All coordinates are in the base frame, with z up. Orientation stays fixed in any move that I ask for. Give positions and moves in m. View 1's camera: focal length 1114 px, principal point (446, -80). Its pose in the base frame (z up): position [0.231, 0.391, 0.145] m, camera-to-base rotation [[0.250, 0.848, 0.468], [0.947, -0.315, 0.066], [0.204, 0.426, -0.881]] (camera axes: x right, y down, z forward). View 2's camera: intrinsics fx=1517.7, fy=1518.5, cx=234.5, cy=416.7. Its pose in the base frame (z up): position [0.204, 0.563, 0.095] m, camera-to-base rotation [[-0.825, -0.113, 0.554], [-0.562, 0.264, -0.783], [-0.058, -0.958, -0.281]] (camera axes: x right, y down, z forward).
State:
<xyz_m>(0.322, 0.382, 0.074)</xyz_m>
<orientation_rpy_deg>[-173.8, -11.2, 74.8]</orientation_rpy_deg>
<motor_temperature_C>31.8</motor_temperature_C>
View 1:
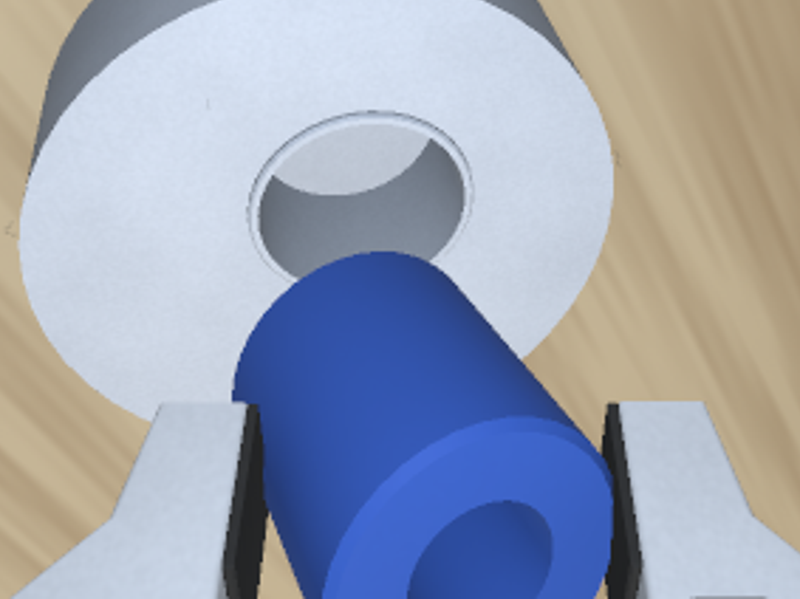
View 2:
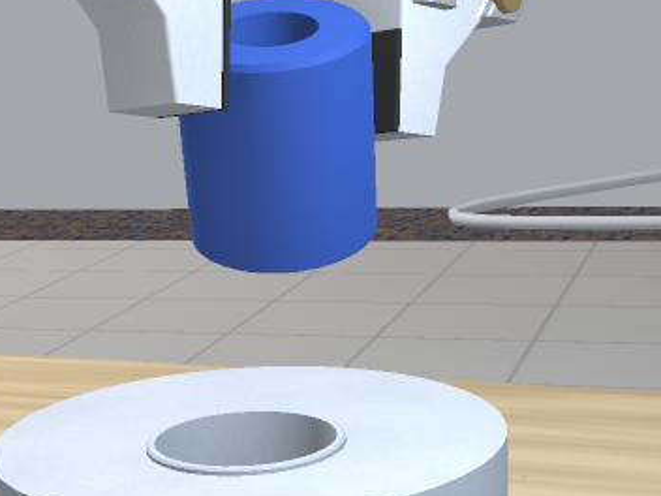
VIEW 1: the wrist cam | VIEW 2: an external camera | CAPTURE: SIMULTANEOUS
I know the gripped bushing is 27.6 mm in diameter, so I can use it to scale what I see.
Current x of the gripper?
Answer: 0.322
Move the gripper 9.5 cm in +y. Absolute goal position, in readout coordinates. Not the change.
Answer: (0.322, 0.477, 0.074)
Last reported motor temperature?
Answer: 31.8 C
